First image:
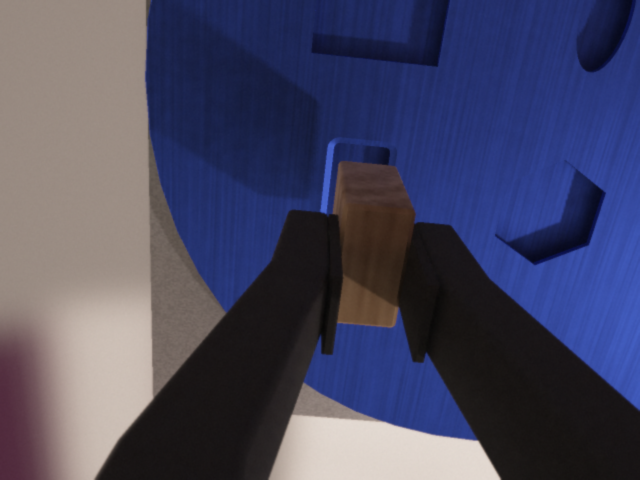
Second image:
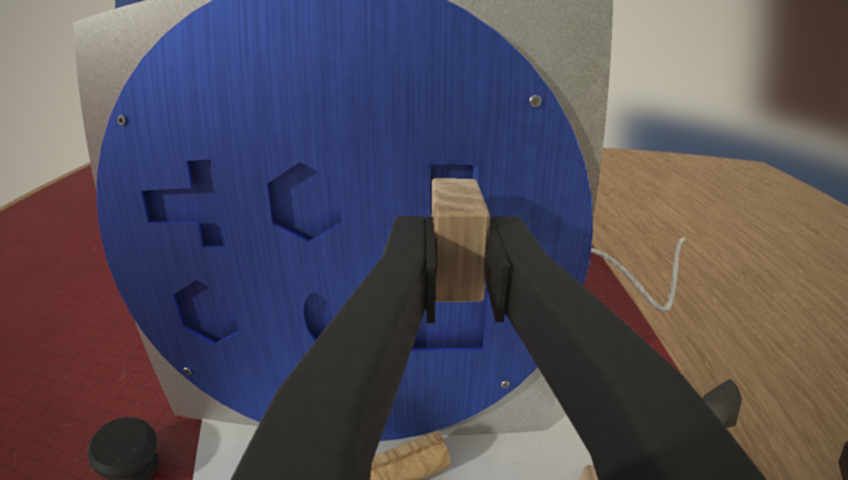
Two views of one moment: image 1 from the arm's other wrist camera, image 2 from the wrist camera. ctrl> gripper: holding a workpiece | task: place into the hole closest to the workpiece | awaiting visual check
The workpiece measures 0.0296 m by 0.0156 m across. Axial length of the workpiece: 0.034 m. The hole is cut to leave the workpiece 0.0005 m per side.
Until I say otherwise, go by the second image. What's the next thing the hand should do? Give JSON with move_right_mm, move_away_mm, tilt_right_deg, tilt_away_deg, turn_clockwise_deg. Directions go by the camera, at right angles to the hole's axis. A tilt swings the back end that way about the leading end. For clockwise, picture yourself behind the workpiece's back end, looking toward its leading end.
{"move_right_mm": 0.3, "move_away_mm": 0.1, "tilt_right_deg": 0, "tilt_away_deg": 0, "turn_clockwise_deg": 0}
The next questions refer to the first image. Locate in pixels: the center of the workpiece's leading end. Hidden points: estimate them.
(360, 214)
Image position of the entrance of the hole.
(356, 195)
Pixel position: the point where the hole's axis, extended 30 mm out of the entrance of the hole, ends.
(363, 235)
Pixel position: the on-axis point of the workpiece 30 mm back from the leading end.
(369, 262)
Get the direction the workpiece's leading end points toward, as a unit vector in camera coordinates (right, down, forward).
[0.00, -0.41, 0.91]
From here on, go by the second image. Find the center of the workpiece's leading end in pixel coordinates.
(453, 217)
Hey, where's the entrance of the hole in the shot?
(451, 202)
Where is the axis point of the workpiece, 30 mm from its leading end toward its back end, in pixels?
(459, 254)
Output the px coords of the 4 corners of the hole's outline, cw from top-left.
(430, 165), (474, 165), (470, 238), (430, 238)
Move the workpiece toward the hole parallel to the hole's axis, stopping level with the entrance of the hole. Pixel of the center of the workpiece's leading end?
(450, 202)
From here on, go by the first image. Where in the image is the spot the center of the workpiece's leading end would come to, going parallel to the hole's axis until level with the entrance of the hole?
(357, 195)
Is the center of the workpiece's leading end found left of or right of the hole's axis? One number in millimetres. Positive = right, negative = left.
0
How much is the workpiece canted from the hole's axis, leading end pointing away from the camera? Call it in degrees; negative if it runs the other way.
0
